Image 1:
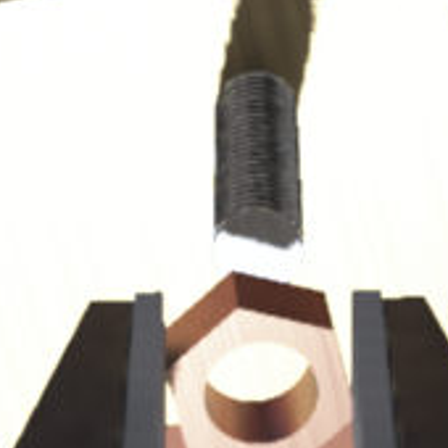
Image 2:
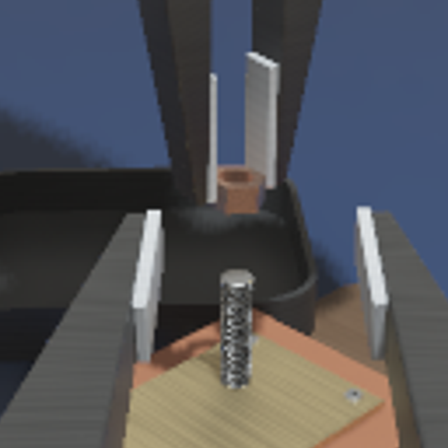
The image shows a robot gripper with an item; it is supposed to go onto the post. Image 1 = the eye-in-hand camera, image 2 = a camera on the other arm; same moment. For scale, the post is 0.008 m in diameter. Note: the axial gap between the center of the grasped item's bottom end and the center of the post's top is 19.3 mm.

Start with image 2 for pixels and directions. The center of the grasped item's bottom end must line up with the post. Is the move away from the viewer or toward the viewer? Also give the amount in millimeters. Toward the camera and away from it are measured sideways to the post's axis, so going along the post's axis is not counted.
toward, 0.8 mm
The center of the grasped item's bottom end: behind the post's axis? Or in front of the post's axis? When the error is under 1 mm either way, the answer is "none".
none
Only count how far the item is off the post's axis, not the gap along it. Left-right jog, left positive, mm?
-0.9 mm
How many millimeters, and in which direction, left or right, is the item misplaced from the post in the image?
0.9 mm, left
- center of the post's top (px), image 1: [257, 252]
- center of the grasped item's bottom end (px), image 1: [254, 350]
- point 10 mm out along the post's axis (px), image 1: [258, 307]
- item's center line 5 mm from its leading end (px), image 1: [259, 382]
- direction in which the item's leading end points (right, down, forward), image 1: [-0.08, -0.43, 0.90]
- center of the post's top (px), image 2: [236, 276]
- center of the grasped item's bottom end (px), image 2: [233, 203]
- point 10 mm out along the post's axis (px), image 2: [237, 239]
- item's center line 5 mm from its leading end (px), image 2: [235, 183]
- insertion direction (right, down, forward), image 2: [-0.02, 0.91, 0.41]
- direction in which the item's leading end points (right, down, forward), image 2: [-0.08, 0.92, 0.37]
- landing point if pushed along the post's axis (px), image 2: [233, 275]
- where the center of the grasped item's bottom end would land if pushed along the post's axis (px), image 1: [253, 239]
